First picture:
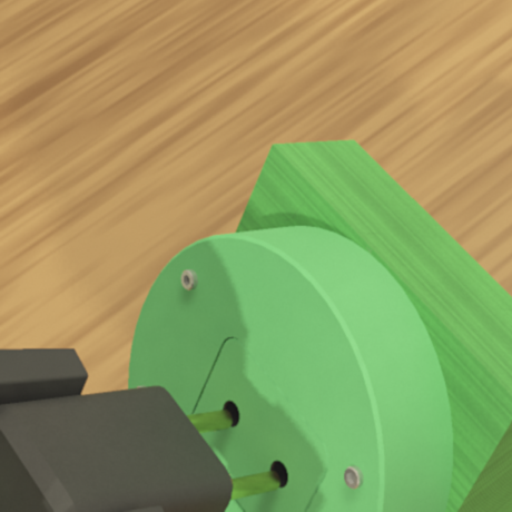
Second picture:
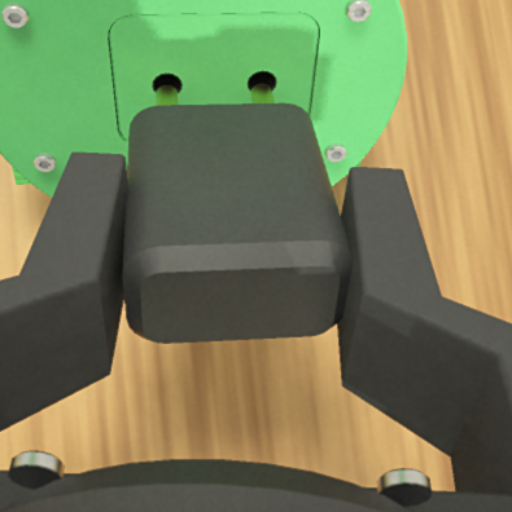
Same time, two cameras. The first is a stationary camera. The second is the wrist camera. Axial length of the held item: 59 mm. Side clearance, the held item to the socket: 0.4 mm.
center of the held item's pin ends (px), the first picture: (250, 449)
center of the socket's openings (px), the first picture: (254, 443)
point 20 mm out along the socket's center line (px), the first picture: (178, 464)
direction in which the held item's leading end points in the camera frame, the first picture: [0.61, -0.02, 0.80]
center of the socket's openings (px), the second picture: (214, 84)
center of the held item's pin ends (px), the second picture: (214, 92)
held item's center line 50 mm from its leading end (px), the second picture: (235, 263)
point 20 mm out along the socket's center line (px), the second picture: (221, 150)
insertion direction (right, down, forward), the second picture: [-0.09, -0.70, 0.71]
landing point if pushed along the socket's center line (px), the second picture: (214, 91)
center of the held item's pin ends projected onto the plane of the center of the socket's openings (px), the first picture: (251, 448)
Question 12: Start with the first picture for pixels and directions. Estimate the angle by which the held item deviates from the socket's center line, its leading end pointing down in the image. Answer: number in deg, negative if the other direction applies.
3.6
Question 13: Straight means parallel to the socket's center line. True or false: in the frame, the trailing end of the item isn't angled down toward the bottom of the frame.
True
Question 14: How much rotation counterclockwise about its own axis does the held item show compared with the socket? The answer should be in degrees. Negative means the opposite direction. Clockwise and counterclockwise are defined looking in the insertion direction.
-0.7
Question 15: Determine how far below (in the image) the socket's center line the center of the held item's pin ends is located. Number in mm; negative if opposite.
0.9
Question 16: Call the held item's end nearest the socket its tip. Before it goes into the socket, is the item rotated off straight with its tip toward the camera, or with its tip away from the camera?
It's rotated with its tip away from the camera.
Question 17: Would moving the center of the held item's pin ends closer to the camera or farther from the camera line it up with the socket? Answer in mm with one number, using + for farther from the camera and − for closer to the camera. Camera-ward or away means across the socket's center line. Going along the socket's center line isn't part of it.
-1.5
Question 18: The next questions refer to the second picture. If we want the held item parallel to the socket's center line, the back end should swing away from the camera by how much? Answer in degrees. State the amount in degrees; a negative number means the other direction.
6.3
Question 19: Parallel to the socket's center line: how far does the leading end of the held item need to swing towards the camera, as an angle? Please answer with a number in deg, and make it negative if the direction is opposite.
6.3
